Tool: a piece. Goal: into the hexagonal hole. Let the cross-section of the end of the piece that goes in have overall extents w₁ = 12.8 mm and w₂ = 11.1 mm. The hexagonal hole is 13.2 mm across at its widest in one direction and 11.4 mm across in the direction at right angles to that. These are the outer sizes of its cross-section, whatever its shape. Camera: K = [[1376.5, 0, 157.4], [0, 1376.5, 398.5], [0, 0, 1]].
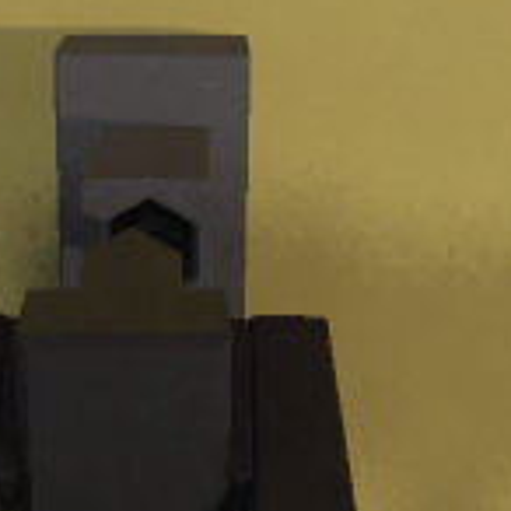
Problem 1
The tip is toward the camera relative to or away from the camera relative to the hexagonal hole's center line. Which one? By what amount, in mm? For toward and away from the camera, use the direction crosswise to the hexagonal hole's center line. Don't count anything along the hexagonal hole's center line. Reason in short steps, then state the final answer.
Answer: Tip at (132, 280), hexagonal hole at (148, 252)
Gap along the axis ≈ 11.7 mm
Pushed straight in, it lands at (136, 252)
Its miss has a component of 2.1 px away from the camera
Scale that way ≈ 7.91 px/mm
Offset = 2.1 / 7.91 = 0.3 mm
Answer: Away, 0.3 mm
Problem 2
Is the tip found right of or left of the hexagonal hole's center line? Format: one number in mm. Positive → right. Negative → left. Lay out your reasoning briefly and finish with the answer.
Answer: Tip at (132, 280), hexagonal hole at (148, 252)
Gap along the axis ≈ 11.7 mm
Pushed straight in, it lands at (136, 252)
Its miss has a component of 11.0 px left
Scale that way ≈ 8.18 px/mm
Offset = 11.0 / 8.18 = 1.3 mm
Answer: -1.3
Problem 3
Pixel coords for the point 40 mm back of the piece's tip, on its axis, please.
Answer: (125, 412)
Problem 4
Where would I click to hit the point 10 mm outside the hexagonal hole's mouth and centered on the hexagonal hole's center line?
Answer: (145, 275)
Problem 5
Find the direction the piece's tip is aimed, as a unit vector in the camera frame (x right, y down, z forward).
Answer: [0.00, -0.37, 0.93]
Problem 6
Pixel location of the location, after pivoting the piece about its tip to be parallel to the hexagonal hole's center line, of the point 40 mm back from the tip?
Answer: (112, 412)
